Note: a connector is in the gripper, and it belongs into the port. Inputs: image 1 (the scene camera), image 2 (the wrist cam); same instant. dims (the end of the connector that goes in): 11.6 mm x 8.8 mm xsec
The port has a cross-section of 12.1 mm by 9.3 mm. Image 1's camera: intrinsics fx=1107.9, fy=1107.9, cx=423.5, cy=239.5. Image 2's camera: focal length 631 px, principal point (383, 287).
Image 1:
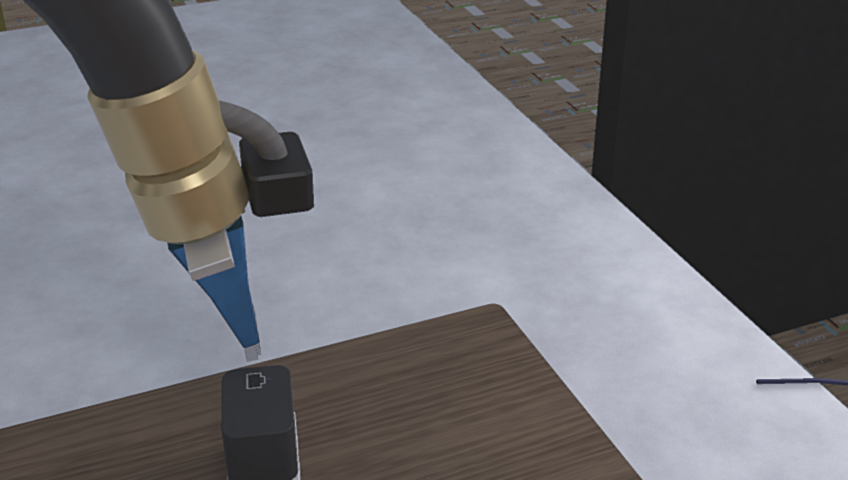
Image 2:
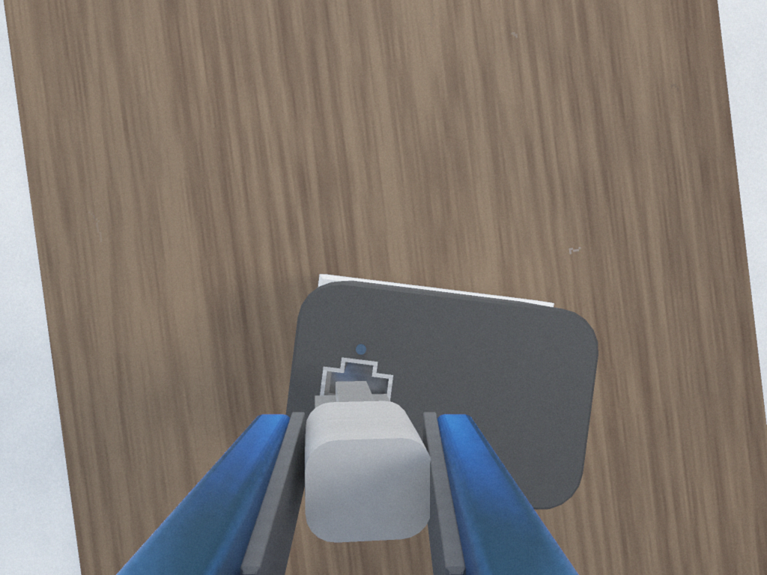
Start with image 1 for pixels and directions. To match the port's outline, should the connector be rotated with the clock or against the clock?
with
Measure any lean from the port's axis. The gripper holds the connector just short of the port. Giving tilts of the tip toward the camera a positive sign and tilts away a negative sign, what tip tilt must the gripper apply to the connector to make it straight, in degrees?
+7°
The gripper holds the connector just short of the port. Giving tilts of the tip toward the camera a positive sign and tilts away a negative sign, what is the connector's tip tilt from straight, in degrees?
-7°
